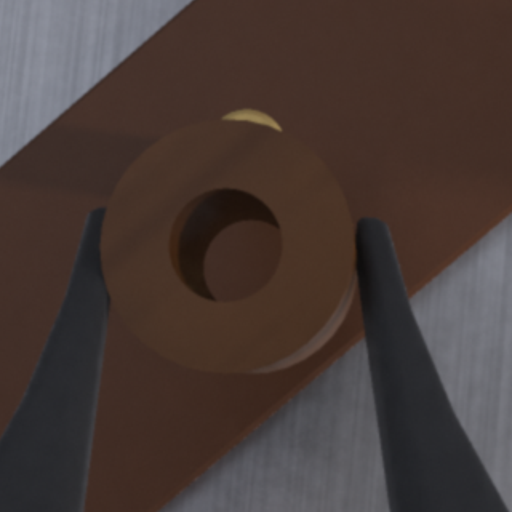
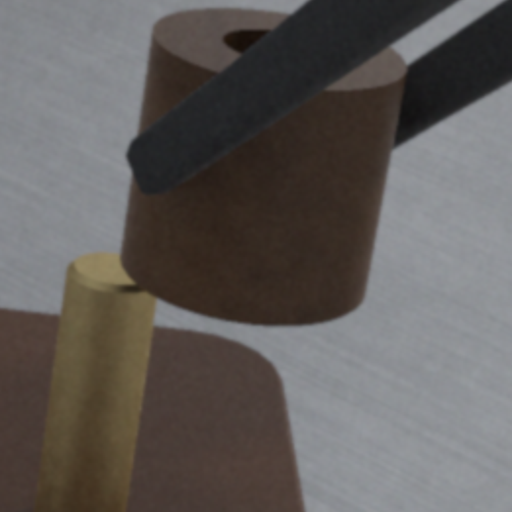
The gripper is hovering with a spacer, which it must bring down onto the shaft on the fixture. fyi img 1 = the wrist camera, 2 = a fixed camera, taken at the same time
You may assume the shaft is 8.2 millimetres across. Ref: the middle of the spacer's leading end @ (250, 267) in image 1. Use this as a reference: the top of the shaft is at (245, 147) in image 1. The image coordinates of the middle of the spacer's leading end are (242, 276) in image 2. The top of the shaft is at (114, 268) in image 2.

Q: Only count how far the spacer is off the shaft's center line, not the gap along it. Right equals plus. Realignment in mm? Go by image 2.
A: -10.8 mm

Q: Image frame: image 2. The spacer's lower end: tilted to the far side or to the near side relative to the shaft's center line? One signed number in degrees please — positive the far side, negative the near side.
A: 0

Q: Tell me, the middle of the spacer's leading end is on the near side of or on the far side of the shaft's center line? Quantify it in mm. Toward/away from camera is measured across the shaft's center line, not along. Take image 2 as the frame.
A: 6.4 mm to the near side
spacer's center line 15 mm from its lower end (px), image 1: (232, 251)
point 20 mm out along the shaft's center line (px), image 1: (219, 103)
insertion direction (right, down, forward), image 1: [0.14, 0.09, 0.99]
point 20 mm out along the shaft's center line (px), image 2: (145, 48)
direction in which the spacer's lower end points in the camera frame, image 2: [-0.13, 0.93, 0.36]
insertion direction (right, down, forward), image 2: [-0.13, 0.93, 0.36]
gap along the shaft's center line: 3.6 mm
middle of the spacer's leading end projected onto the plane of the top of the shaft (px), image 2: (235, 315)
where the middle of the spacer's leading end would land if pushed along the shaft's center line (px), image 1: (254, 270)

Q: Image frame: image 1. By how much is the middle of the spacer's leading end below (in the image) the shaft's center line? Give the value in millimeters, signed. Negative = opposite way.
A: 12.6

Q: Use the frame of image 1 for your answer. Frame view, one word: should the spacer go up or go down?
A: up

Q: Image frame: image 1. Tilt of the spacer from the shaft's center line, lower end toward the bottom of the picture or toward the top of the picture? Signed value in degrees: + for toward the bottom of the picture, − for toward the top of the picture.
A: 0
